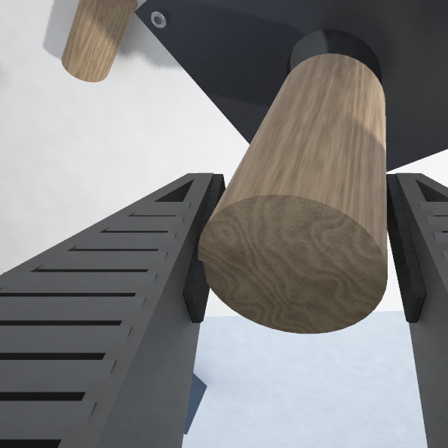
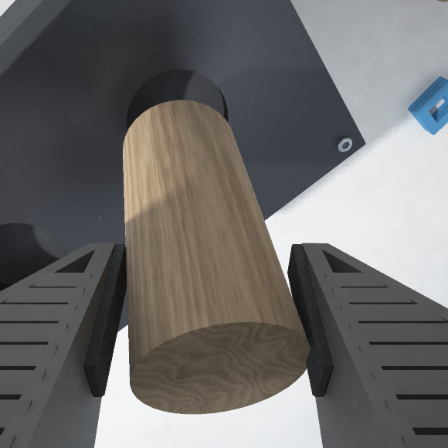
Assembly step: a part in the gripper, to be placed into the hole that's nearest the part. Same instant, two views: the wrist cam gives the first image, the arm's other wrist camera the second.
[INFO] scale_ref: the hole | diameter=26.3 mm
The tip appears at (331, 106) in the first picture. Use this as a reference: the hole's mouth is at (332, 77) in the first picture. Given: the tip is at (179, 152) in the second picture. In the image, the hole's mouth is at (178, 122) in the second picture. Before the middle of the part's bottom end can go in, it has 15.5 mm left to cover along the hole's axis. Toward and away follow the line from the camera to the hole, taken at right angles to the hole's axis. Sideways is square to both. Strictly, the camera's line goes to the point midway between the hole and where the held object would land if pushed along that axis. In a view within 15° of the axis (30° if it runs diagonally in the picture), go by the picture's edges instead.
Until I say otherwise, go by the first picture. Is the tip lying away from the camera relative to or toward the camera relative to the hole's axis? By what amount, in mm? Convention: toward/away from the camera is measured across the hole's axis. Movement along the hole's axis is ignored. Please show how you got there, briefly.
The first picture: tip at (331, 106), hole at (332, 77)
The second picture: tip at (179, 152), hole at (178, 122)
Let g be the gap along the axis, d the offset away from the first picture's camera, and s the offset to the right in the first picture
s ≈ 2.6 mm
In the first picture it looks 6.3 mm out along the axis: 0.48 g + 0.87 d - 0.02 s = 6.3
In the second picture it looks 5.9 mm out along the axis: 0.42 g - 0.69 d - 0.59 s = 5.9
Solving: g = 15.6 mm, d = -1.3 mm
Final answer: toward, 1.3 mm
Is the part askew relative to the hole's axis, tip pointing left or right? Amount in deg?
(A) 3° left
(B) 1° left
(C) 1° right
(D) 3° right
A
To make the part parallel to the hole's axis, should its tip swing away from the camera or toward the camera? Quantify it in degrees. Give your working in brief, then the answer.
If it were straight, the part would be seen about 33° from end-on
It's seen about 24° from end-on
Its back end leans 33 - 24 = 9° toward the camera, so its tip points away from the camera
Final answer: toward, 9°
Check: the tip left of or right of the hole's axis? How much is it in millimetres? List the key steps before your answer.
Tip at (331, 106), hole at (332, 77)
Gap along the axis ≈ 15.5 mm
Pushed straight in, it lands at (343, 76)
Its miss has a component of 9.5 px right
Scale that way ≈ 3.72 px/mm
Offset = 9.5 / 3.72 = 2.6 mm
Final answer: right, 2.6 mm
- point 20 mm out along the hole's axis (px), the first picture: (315, 116)
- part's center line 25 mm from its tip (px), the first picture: (318, 158)
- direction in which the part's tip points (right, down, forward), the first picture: [0.15, -0.54, 0.83]
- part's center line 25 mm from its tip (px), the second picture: (194, 228)
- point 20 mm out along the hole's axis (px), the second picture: (196, 158)
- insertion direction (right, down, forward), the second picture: [-0.25, -0.61, 0.75]
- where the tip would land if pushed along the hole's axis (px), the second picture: (167, 125)
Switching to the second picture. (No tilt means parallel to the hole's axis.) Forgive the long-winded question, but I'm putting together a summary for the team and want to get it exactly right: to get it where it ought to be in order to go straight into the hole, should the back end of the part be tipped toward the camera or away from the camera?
Toward
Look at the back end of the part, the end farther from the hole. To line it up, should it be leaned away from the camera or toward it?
Toward it
